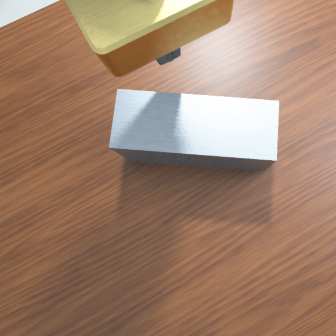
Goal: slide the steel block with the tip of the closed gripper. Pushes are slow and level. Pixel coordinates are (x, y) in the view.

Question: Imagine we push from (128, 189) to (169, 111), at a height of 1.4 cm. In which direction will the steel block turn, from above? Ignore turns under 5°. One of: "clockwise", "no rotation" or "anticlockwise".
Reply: clockwise

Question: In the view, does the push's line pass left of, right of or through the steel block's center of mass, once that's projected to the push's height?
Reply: Left of it

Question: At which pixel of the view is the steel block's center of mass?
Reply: (197, 133)

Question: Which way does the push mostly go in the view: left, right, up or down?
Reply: up
